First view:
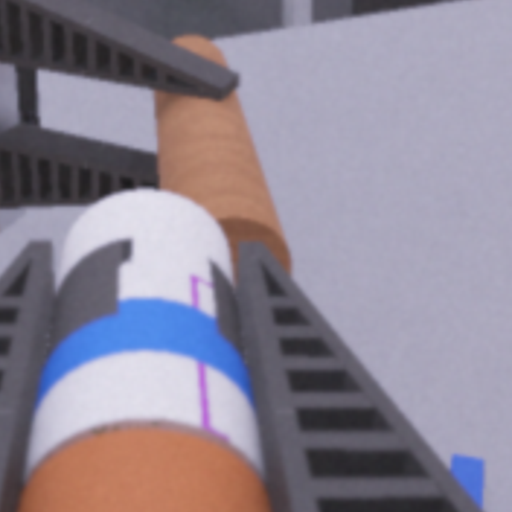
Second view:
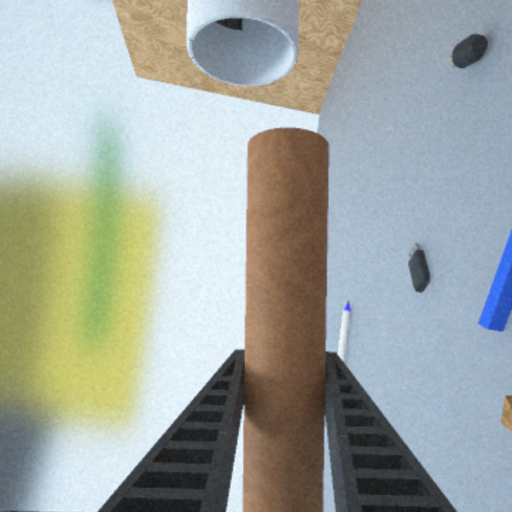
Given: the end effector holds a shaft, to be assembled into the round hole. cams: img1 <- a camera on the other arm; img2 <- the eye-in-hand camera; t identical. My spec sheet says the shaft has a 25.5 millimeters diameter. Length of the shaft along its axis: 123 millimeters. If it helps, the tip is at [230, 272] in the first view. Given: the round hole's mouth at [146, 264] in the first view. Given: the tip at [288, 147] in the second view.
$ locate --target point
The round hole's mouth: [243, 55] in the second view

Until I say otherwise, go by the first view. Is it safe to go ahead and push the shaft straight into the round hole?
Not yet. Move the shaft 16 mm left and 14 mm closer to the camera. Then push it straight in.
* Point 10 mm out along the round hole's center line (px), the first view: [146, 236]
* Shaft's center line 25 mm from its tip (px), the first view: [218, 214]
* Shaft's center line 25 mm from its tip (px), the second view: [286, 228]
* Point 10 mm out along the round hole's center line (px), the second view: [243, 93]
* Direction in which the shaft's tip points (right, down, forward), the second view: [0.01, -1.00, -0.01]
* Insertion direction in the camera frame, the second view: [0.01, -1.00, -0.04]
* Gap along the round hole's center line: 17 mm
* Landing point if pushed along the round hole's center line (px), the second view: [288, 91]
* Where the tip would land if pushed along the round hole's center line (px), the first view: [238, 321]
